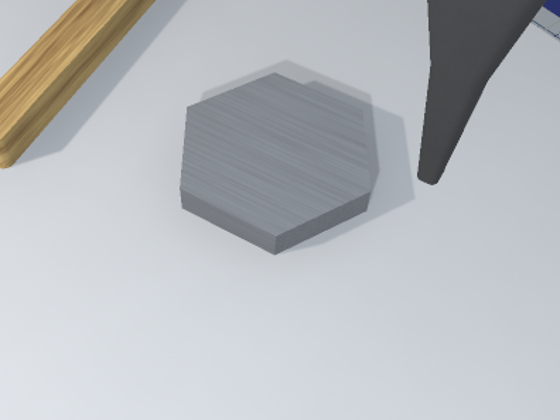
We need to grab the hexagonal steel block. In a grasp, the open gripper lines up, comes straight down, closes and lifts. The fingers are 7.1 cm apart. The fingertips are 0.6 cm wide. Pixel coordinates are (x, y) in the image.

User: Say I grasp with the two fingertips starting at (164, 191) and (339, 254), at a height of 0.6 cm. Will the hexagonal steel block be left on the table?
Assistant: Yes.
